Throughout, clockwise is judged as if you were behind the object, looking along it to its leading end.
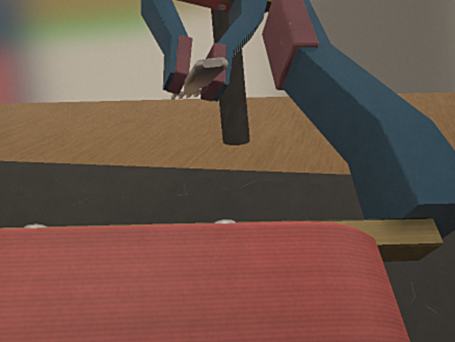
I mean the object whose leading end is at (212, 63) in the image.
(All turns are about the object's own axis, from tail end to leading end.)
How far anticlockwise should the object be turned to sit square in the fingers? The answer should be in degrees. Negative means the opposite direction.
18
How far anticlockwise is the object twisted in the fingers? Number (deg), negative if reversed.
-18
